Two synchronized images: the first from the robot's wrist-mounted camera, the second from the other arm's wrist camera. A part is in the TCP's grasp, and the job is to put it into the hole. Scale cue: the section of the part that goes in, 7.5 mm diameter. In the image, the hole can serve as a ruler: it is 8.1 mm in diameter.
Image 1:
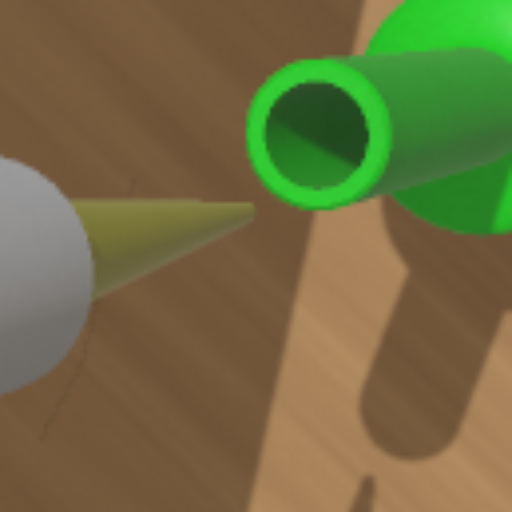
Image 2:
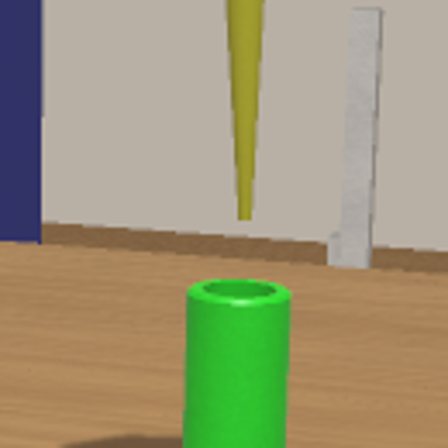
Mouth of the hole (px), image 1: (316, 135)
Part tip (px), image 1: (246, 212)
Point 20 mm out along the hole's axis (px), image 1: (233, 150)
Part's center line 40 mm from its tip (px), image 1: (68, 253)
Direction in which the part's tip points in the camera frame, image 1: [0.25, 0.02, 0.97]
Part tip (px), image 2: (245, 219)
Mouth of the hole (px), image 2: (239, 289)
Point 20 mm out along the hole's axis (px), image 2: (245, 104)
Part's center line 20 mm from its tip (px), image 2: (244, 39)
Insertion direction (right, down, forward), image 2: [-0.03, 0.98, 0.20]
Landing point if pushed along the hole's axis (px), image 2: (243, 277)
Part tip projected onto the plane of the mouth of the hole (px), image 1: (272, 205)

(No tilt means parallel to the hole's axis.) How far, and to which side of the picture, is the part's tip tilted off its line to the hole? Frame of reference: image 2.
2° to the right

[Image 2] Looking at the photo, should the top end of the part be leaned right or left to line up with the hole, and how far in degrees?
Right, 2°

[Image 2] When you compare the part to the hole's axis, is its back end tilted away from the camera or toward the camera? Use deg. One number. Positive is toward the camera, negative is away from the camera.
3

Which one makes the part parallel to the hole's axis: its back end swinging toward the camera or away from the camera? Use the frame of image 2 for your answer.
Away

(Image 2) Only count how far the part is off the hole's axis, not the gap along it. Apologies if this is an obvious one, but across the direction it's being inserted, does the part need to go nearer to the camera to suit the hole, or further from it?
nearer

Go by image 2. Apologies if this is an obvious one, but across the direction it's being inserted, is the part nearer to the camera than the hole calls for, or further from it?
further

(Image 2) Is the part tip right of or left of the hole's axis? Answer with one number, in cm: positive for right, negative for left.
0.03
